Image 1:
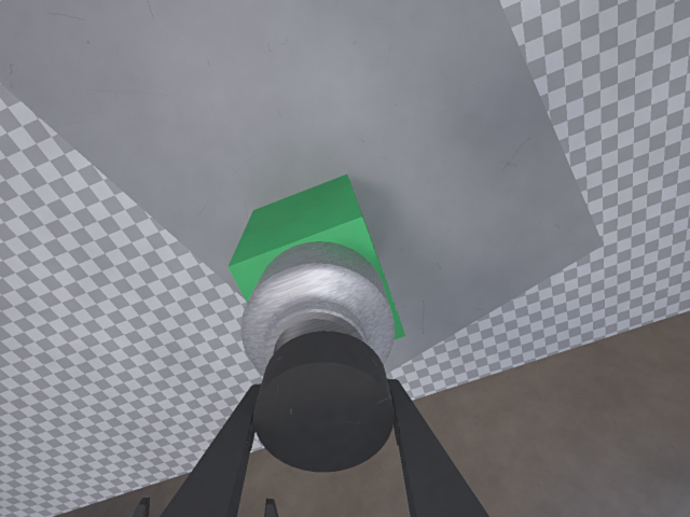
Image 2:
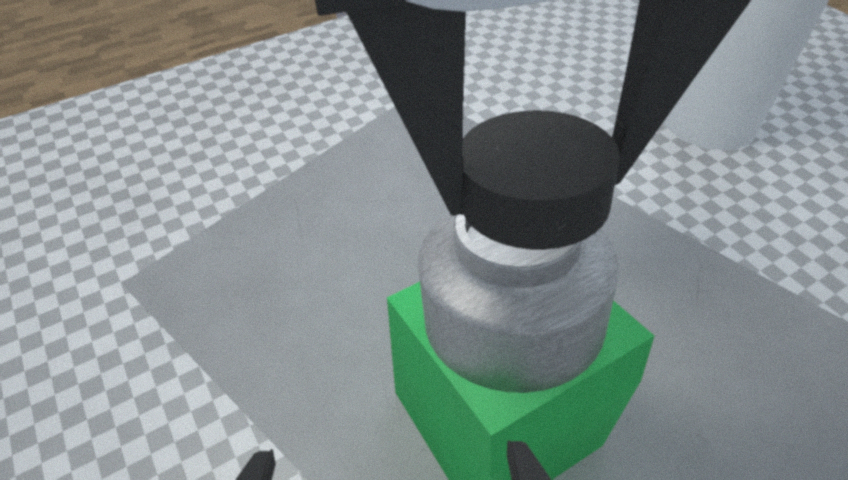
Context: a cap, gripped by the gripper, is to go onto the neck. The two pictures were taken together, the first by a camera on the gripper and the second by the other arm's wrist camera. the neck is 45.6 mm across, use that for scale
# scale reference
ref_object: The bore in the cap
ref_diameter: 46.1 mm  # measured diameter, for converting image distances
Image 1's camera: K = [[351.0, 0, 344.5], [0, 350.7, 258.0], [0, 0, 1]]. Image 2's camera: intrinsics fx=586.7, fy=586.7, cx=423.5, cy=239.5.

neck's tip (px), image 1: (316, 356)
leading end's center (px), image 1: (325, 383)
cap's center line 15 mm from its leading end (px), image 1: (324, 411)
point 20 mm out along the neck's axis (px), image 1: (314, 388)
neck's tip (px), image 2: (517, 222)
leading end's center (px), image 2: (533, 199)
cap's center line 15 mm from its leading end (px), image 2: (536, 162)
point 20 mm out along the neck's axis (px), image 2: (519, 176)
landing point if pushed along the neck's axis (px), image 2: (532, 227)
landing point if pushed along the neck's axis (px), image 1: (326, 364)

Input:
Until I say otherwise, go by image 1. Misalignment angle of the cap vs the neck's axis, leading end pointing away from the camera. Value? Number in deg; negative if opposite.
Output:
0

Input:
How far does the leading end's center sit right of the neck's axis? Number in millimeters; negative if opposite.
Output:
4.4

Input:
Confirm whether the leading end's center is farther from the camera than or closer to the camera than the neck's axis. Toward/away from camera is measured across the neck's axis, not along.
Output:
farther

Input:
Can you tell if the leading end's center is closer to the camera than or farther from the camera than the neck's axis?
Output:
farther
